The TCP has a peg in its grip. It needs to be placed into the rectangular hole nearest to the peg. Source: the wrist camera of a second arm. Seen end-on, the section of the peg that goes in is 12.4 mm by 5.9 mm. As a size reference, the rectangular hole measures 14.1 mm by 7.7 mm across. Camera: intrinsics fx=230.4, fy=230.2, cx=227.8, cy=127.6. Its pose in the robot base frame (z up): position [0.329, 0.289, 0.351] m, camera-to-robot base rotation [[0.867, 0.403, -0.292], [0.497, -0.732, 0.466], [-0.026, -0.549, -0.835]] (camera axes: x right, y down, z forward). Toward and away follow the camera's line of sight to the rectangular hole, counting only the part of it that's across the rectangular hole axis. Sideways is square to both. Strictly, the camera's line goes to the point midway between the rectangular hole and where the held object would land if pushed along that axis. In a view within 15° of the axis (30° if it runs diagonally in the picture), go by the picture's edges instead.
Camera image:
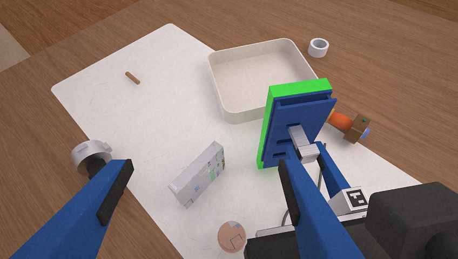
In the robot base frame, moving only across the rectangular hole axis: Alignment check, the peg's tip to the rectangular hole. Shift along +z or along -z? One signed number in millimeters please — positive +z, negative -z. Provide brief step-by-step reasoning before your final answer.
Move right ≈ -0.9 mm, along [0.72, 0.58, 0.38]
Move farther from the camera ≈ 2.0 mm, along [0.30, 0.24, -0.92]
z: -0.9 × 0.38 + 2.0 × -0.92 = -2.2 mm
Answer: -2.2
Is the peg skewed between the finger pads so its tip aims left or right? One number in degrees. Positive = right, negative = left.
-3
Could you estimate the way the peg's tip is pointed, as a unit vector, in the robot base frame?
[-0.67, 0.74, 0.00]
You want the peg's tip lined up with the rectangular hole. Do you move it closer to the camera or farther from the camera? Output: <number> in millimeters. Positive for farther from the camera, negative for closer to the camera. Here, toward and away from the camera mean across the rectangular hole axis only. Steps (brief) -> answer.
Tip at [294, 127], rectangular hole at [292, 125]
Gap along the axis ≈ 3.7 mm
Pushed straight in, it lands at [293, 124]
Its miss has a component of 0.9 px closer to the camera
Scale that way ≈ 0.48 px/mm
Offset = 0.9 / 0.48 = 1.9 mm
Answer: +1.9
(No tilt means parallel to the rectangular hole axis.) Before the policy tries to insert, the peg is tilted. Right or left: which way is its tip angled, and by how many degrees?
Left, 3 degrees
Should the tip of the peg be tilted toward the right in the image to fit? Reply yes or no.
yes
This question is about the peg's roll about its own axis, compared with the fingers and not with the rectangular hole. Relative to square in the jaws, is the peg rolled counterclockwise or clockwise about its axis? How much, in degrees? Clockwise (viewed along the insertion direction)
Can't tell exactly from this view: somewhere between 31° clockwise and 6° counterclockwise. A closer look or another angle would help.
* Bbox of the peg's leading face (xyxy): [287, 124, 300, 130]
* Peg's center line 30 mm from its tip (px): [306, 153]
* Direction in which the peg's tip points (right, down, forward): [-0.21, -0.81, 0.54]
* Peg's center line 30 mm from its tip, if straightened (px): [304, 153]
